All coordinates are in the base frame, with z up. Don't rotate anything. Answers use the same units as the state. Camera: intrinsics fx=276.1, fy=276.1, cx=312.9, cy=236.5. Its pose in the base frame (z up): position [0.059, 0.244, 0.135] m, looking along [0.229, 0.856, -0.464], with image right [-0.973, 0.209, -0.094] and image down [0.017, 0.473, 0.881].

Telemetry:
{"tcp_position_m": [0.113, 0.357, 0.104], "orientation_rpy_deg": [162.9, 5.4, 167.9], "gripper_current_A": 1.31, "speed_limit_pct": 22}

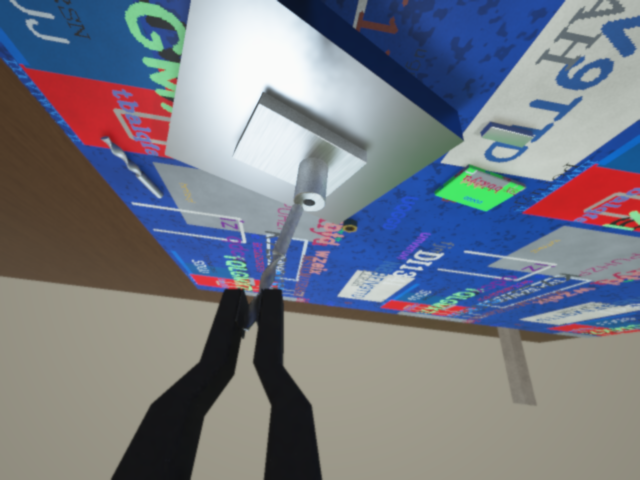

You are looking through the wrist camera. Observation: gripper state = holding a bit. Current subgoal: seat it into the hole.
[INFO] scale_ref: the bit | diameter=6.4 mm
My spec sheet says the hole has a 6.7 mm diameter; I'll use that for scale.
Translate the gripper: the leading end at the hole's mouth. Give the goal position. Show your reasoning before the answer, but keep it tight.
Now at [0.113, 0.357, 0.104]
Move by [-0.006, -0.001, -0.002]
x: 0.113 - 0.006 = 0.107
y: 0.357 - 0.001 = 0.356
z: 0.104 - 0.002 = 0.102
Answer: [0.107, 0.356, 0.102]
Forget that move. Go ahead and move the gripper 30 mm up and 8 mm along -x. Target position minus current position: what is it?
[-0.008, 0.000, 0.030]
